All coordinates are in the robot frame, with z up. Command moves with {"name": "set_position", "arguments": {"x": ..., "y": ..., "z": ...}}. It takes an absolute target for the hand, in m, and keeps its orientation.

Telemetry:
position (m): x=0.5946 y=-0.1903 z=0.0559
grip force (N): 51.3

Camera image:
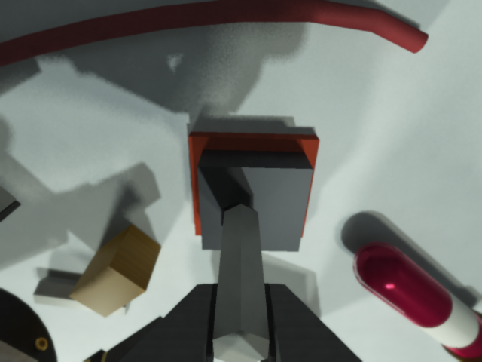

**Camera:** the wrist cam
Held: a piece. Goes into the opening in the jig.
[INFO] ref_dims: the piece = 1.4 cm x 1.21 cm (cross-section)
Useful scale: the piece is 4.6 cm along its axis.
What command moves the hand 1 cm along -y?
{"name": "set_position", "arguments": {"x": 0.5946, "y": -0.2003, "z": 0.0559}}

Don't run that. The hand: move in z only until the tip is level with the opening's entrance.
{"name": "set_position", "arguments": {"x": 0.5946, "y": -0.1903, "z": 0.0501}}
